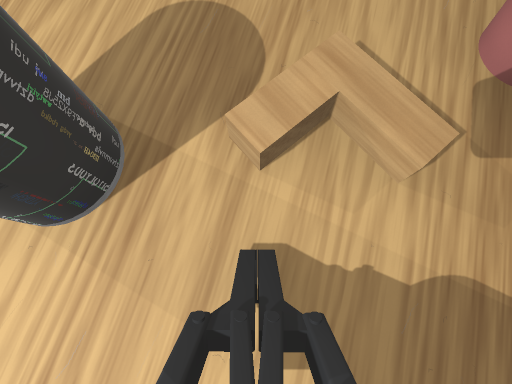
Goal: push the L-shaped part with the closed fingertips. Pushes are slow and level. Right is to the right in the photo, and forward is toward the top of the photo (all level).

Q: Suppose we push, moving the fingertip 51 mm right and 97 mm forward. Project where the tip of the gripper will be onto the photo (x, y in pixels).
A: [341, 91]

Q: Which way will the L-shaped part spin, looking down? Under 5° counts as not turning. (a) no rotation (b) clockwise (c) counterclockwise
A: a
